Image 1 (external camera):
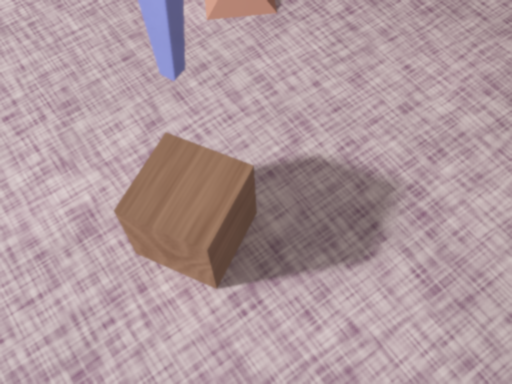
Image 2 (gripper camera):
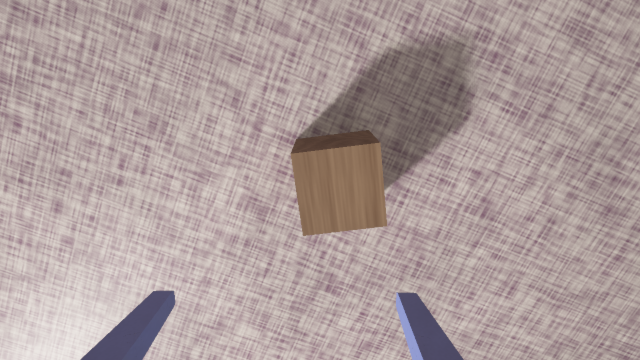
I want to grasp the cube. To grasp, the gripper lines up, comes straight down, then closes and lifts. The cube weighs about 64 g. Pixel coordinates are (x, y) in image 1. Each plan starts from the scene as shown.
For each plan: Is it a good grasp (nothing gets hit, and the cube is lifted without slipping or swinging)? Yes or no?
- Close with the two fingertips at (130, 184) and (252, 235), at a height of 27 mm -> Yes
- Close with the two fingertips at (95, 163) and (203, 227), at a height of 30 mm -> No
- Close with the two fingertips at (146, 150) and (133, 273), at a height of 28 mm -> No
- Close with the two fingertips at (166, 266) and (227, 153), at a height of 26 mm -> Yes
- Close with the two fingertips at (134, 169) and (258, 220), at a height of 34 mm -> Yes
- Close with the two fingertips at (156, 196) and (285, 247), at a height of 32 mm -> No
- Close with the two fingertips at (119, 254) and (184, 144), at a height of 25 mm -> Yes
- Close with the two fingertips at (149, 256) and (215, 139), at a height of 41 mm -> Yes
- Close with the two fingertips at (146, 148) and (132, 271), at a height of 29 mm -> No
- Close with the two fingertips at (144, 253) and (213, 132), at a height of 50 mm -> No
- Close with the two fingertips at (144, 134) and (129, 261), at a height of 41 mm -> No
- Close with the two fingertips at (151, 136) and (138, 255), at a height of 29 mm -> No
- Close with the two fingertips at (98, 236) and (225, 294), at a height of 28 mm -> No
